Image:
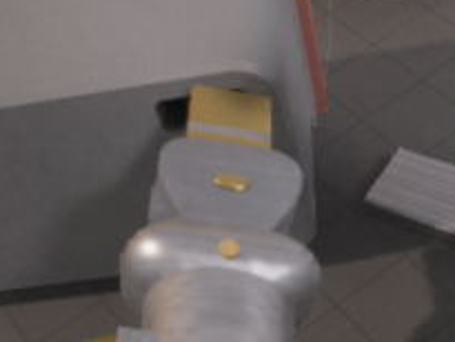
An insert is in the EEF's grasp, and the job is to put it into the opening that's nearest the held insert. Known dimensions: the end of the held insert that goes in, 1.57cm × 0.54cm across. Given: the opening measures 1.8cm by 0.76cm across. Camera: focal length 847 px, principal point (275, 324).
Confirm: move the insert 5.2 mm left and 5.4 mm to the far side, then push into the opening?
No. Tilt the insert's tail end 7° to the far side, pivoting on its leading end. Roll it 22° counterclockwise, as seen from its tail end. Then make that move, and slide it straight in.
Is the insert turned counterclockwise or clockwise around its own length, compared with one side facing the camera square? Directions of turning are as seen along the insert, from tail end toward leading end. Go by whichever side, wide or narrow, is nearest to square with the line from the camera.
clockwise
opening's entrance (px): (204, 110)
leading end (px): (230, 101)
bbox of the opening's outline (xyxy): [156, 90, 250, 130]
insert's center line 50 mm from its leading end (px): (220, 289)
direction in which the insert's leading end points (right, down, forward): [0.00, -0.77, 0.63]
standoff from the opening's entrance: 2.6 mm
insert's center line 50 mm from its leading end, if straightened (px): (225, 311)
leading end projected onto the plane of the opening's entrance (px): (230, 92)
